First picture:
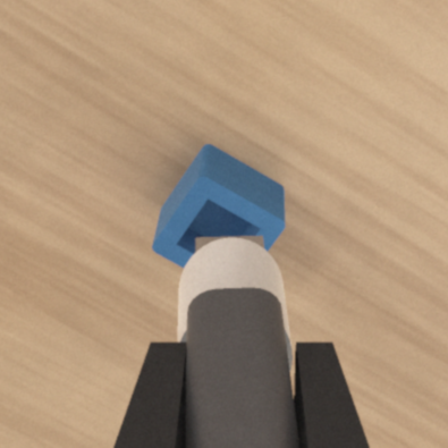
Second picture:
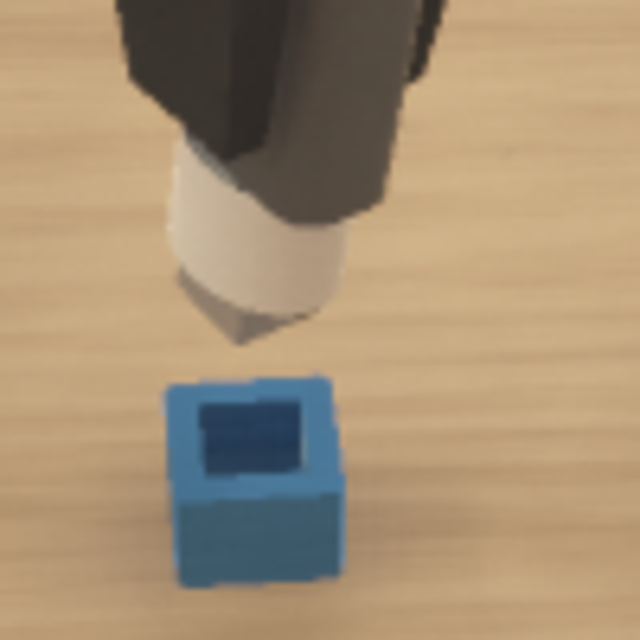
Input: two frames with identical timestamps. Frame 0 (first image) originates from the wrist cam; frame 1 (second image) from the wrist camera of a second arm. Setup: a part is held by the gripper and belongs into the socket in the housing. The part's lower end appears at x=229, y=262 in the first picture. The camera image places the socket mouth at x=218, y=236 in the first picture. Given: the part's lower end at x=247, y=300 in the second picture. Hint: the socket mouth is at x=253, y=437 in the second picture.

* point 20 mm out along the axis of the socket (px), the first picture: x=210, y=309
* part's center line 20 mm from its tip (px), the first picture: x=234, y=360
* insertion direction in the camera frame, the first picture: [0.03, -0.33, 0.94]
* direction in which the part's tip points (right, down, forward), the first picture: [-0.05, -0.42, 0.91]
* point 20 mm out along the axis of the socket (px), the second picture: x=250, y=283
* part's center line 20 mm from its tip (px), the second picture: x=271, y=140
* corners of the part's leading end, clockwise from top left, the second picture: x=179, y=287, x=258, y=255, x=315, y=313, x=236, y=347
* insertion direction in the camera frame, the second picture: [-0.01, 0.69, 0.73]
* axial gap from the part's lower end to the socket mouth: 1.4 cm
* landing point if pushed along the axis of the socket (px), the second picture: x=249, y=404
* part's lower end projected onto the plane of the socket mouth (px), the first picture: x=233, y=215
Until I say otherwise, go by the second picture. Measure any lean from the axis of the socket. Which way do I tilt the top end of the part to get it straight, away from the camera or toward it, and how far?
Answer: Away from the camera, 2 degrees
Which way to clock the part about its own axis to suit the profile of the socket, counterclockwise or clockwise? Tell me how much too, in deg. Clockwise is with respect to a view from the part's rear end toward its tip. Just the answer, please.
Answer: clockwise, 32°
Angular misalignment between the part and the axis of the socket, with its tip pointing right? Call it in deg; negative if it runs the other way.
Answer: -7
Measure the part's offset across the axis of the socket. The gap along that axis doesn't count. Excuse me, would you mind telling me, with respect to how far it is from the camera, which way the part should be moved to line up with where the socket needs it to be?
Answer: Nearer the camera
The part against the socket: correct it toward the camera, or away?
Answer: toward the camera
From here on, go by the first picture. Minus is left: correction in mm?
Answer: -2 mm
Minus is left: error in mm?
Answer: 2 mm
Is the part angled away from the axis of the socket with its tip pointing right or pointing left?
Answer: left
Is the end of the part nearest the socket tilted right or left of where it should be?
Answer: left
